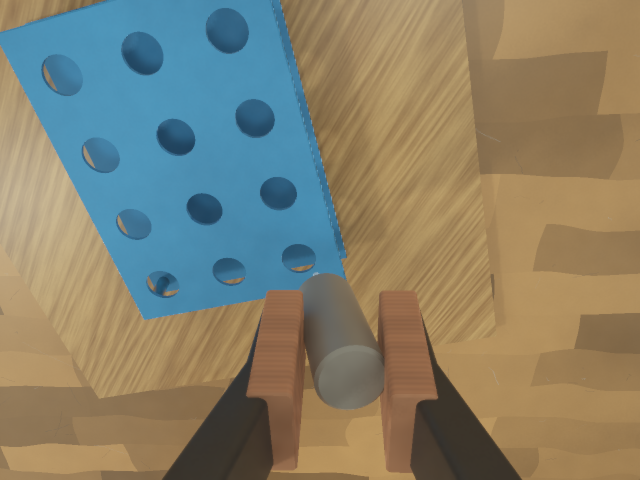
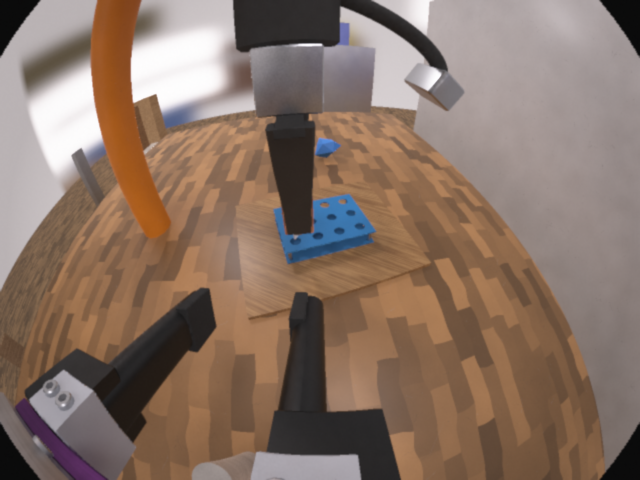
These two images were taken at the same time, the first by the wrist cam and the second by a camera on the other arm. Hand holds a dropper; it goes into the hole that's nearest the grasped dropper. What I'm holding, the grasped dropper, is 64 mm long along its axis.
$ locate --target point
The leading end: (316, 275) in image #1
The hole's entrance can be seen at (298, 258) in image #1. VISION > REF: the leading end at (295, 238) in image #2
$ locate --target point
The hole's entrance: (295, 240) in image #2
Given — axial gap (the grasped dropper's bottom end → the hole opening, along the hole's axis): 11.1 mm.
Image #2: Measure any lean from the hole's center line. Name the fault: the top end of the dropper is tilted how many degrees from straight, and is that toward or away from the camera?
11 degrees toward the camera

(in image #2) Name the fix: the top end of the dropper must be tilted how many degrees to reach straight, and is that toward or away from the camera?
11 degrees away from the camera

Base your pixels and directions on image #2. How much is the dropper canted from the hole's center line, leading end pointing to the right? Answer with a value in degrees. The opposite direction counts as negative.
-9

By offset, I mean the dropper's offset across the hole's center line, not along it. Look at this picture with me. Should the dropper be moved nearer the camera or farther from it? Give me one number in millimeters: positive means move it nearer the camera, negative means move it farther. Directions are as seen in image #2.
-6.9 mm
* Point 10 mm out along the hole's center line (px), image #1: (297, 273)
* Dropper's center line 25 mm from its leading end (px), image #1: (327, 307)
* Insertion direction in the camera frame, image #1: [0.04, -0.51, 0.86]
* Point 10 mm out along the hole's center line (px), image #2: (294, 234)
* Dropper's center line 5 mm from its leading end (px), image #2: (295, 235)
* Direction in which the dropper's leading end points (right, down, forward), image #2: [-0.19, 0.56, 0.81]
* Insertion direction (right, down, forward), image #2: [0.00, 0.70, 0.72]
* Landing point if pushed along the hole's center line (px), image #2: (295, 245)
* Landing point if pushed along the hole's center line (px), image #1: (317, 258)
